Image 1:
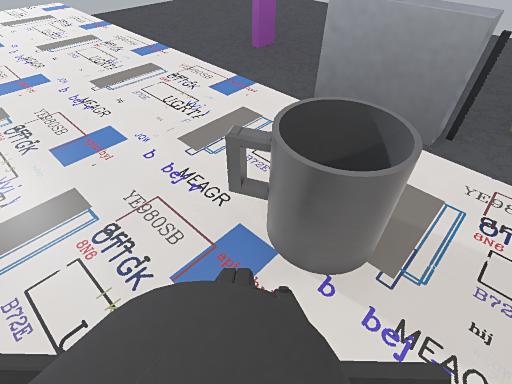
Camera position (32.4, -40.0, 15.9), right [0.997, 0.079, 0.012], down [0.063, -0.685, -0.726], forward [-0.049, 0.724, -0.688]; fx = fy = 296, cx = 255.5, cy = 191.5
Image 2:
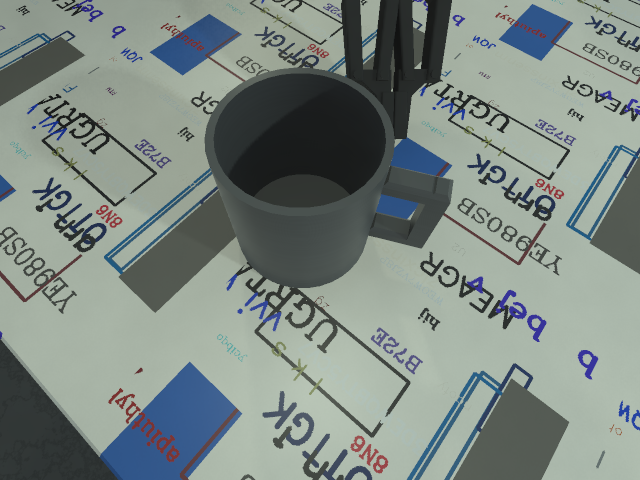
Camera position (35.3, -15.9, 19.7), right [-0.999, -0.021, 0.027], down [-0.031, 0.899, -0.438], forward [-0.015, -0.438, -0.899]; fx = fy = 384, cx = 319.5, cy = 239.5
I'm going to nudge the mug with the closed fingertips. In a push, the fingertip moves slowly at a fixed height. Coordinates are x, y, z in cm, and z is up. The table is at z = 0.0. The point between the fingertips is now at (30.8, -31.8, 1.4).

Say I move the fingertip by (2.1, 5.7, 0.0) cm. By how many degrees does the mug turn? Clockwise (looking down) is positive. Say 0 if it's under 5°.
13

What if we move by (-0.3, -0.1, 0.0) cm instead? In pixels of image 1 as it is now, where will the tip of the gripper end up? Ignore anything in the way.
(231, 282)

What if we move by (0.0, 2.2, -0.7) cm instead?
(241, 255)
